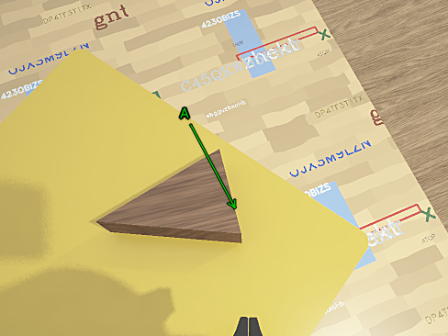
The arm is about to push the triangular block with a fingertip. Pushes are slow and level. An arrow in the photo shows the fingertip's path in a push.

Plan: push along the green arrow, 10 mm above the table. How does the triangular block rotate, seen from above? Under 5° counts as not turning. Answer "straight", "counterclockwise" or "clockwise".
clockwise
